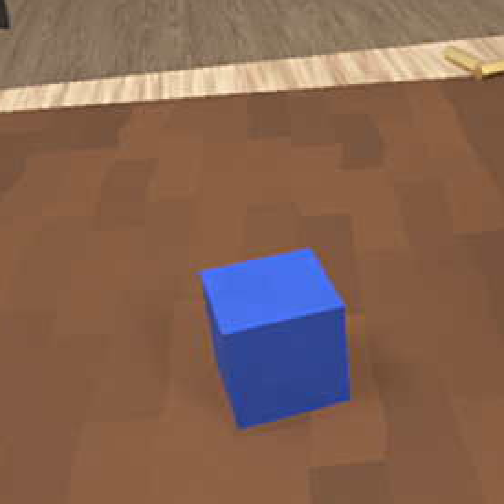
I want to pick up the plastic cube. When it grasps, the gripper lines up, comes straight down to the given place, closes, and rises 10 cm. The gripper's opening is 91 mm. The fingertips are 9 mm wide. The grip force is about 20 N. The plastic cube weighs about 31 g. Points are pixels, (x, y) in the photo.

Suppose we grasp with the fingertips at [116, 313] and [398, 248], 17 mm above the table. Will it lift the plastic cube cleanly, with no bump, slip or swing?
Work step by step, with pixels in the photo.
Way in: clear.
Between the pads: nothing. They close 8 mm to the side of it.
Answer: No
